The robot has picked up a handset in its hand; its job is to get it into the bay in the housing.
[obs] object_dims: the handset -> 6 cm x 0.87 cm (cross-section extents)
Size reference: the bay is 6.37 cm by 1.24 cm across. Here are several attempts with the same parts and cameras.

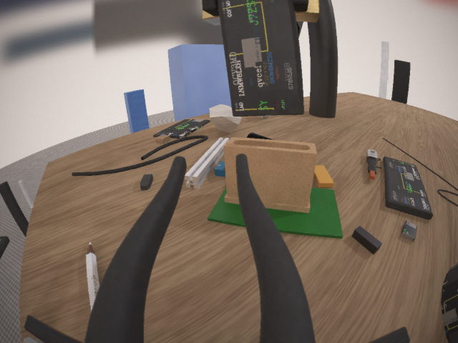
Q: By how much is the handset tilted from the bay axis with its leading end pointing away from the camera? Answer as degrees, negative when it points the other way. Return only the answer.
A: -1
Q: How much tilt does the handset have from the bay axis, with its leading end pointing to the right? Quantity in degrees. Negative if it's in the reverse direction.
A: 5
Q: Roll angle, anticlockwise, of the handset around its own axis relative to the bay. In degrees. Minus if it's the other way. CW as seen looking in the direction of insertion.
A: 0
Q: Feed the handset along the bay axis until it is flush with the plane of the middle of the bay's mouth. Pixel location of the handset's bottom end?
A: (267, 140)

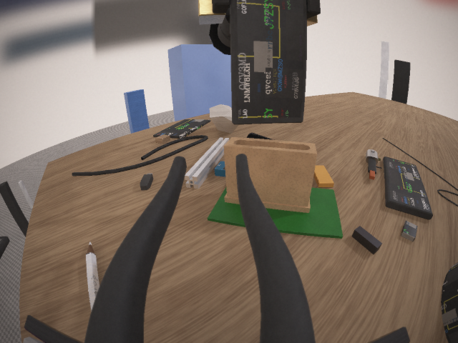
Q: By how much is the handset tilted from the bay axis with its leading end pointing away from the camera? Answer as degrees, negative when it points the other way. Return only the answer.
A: 0
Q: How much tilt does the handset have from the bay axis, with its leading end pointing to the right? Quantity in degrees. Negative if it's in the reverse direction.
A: -1
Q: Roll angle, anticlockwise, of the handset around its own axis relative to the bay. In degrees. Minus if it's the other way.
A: 25
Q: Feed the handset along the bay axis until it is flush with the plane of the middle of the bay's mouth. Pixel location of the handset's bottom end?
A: (268, 142)

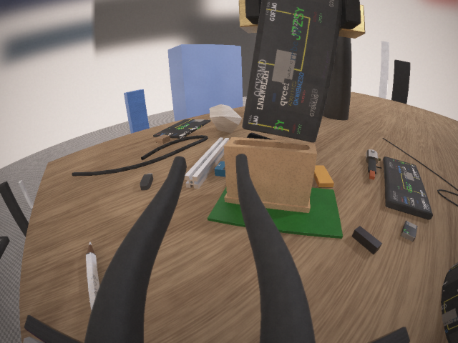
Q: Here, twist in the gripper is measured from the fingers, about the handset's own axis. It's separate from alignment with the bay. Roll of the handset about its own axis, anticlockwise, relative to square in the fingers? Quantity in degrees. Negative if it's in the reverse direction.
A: 10
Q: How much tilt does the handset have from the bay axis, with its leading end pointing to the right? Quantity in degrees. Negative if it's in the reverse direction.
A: -10
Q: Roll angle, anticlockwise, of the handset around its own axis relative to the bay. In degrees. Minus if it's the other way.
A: 9
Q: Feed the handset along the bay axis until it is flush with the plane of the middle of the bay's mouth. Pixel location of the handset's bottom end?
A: (278, 146)

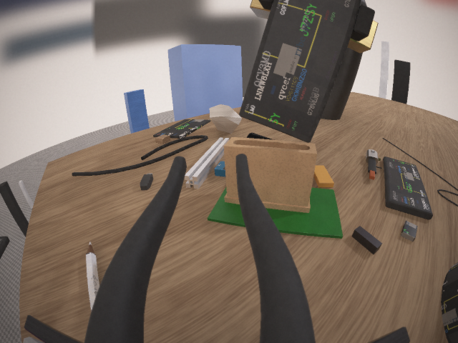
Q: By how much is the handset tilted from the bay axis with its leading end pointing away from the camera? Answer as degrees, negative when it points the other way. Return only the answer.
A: 1
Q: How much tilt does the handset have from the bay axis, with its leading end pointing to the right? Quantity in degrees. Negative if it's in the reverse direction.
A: -18
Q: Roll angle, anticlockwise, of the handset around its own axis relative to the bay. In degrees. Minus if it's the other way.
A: -1
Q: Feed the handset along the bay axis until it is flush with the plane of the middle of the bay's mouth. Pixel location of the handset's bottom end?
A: (273, 145)
